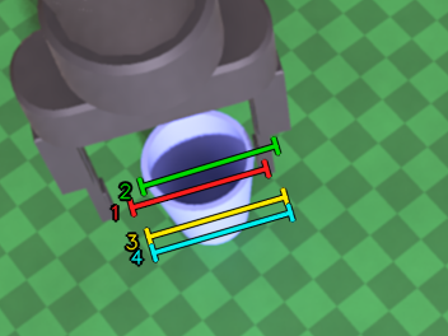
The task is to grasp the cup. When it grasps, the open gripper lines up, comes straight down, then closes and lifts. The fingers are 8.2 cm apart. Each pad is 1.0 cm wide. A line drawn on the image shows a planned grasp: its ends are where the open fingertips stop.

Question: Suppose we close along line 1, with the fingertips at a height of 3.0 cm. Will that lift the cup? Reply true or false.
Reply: true
